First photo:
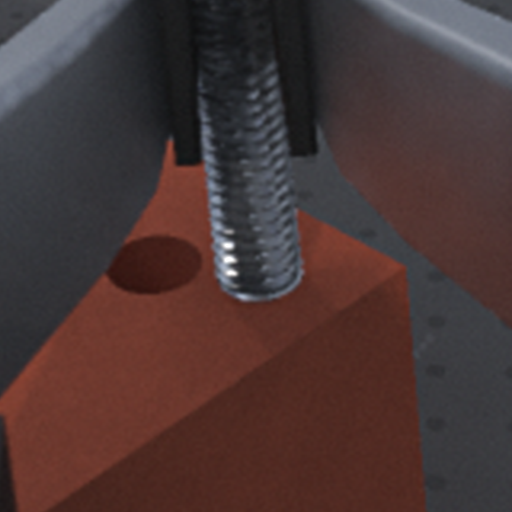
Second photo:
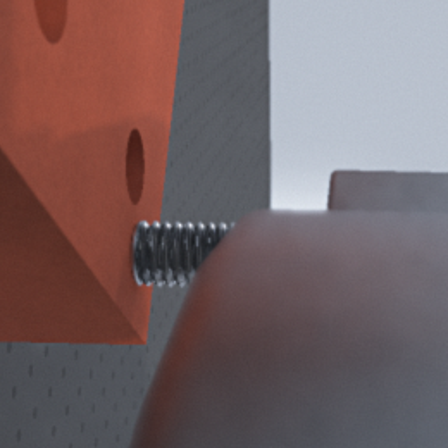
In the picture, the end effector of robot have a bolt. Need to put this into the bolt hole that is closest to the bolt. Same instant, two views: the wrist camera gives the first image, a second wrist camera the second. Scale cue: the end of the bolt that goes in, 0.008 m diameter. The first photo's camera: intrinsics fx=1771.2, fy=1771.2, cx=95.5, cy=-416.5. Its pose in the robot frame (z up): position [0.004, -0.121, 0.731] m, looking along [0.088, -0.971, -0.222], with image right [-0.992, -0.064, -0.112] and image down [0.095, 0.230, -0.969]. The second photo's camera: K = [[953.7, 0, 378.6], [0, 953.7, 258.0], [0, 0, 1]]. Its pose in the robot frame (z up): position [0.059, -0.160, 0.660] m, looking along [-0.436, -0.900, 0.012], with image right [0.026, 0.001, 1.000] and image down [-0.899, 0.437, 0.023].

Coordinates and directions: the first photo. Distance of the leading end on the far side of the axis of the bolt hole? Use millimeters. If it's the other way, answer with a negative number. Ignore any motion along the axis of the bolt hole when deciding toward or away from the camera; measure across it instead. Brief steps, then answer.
The first photo: leading end at (259, 278), bolt hole at (153, 264)
The second photo: leading end at (137, 253), bolt hole at (135, 166)
Let g be the gap along the axis, d the offset away from the first photo's camera, and s the offset to the right in the first photo
s ≈ 9.6 mm
In the first photo it looks -2.3 mm out along the axis: 0.83 g + 0.56 d - 0.02 s = -2.3
In the second photo it looks 0.2 mm out along the axis: 0.97 g + 0.21 d + 0.1 s = 0.2
Solving: g = 0.0 mm, d = -3.8 mm
=> -3.8
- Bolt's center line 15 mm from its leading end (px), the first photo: (244, 129)
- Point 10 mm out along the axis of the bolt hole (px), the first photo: (142, 168)
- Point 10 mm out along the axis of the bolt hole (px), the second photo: (219, 168)
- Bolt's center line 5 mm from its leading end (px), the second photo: (179, 254)
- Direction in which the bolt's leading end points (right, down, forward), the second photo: [-1.00, -0.02, -0.01]
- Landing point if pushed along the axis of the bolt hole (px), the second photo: (136, 253)
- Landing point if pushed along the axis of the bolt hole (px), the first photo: (260, 279)

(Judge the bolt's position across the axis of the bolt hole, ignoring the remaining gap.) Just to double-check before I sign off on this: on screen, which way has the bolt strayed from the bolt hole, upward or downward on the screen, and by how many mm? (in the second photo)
Downward, 10.3 mm
